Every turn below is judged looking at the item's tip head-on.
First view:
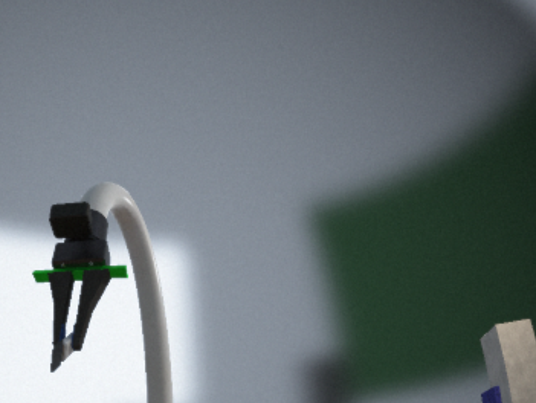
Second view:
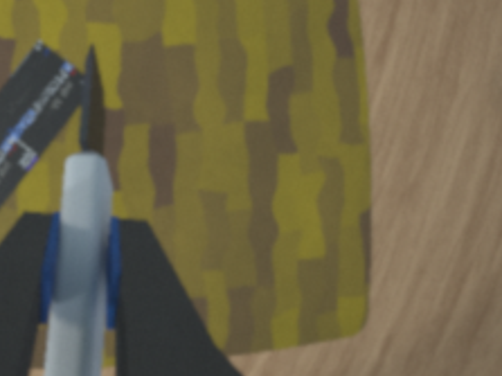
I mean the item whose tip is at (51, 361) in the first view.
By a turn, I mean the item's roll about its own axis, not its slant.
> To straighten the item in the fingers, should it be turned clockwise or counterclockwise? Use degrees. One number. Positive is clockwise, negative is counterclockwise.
-11
